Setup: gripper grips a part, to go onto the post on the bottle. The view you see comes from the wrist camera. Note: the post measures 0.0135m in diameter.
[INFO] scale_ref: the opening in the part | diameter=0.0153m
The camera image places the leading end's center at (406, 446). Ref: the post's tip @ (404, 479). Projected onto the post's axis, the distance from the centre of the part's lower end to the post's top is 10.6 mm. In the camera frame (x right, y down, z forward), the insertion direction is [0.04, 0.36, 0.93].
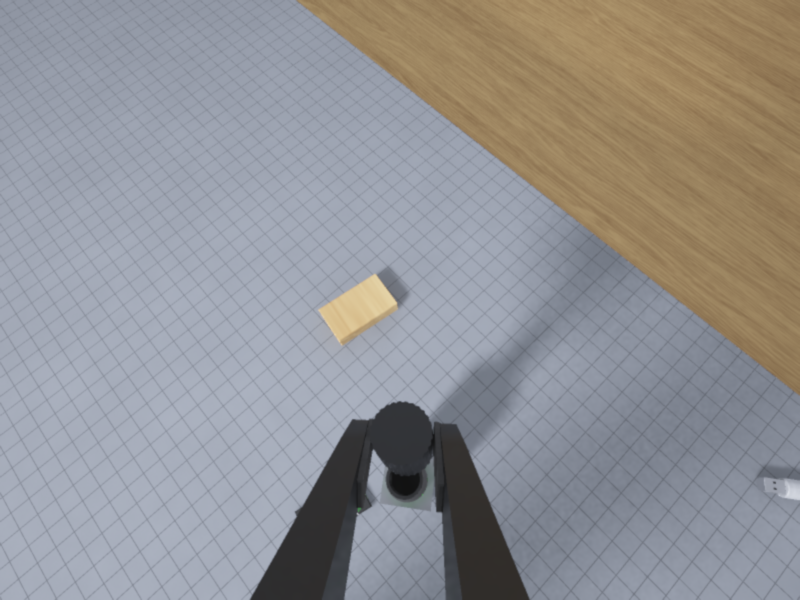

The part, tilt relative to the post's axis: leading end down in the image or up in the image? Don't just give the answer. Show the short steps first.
Leading end at (406, 446)
20 mm back along its center line: (401, 433)
If it were straight, that would be at (404, 441)
The difference has a component of 8.3 px up in the image
At about 3.42 px/mm, that's 8.3 / 3.42 = 2.4 mm
Its rear end leans asin(2.4 / 20) = 7° that way, so its leading end points down in the image
=> down
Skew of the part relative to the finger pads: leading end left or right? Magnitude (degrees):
right, 5 degrees
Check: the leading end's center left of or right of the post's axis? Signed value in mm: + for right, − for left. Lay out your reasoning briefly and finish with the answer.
Leading end at (406, 446), post at (404, 479)
Gap along the axis ≈ 10.6 mm
Pushed straight on, it lands at (407, 448)
Its miss has a component of 2.9 px right
Scale that way ≈ 2.77 px/mm
Offset = 2.9 / 2.77 = 1.0 mm
=> 1.0
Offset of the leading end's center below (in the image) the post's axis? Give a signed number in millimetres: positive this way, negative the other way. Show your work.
Leading end at (406, 446), post at (404, 479)
Gap along the axis ≈ 10.6 mm
Pushed straight on, it lands at (407, 448)
Its miss has a component of 30.6 px up in the image
Scale that way ≈ 2.94 px/mm
Offset = 30.6 / 2.94 = 10.4 mm
=> -10.4
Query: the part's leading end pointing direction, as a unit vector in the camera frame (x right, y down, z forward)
[0.09, 0.47, 0.88]
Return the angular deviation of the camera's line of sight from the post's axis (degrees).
2 degrees
